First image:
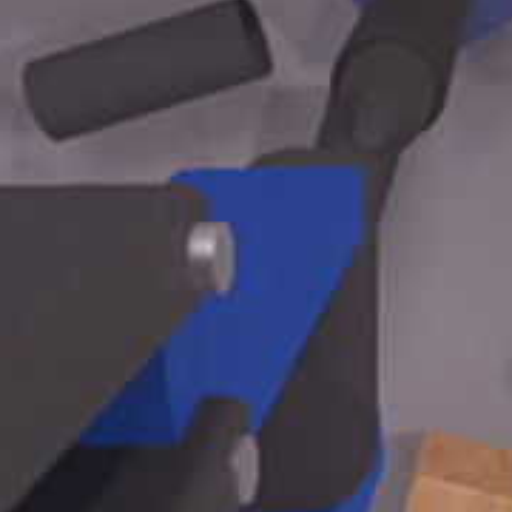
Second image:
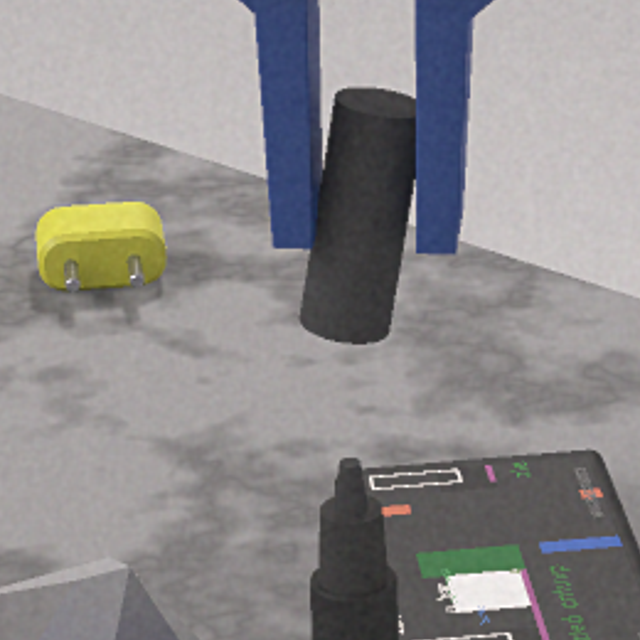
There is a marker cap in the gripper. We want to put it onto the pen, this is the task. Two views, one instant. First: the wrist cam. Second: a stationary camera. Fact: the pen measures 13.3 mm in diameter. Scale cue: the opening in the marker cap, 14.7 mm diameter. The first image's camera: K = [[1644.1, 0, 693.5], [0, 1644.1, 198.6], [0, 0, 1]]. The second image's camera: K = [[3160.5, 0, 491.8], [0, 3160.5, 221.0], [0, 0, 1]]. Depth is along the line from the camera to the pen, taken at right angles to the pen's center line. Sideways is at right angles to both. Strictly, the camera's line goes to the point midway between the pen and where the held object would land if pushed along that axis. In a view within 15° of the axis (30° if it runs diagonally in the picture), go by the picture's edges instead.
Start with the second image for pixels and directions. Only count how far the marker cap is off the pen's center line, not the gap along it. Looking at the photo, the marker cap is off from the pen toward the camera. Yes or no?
Yes
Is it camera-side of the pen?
Yes.
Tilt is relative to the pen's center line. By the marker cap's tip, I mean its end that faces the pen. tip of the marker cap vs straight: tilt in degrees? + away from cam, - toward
-4°
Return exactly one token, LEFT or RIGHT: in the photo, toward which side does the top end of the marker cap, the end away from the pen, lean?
RIGHT
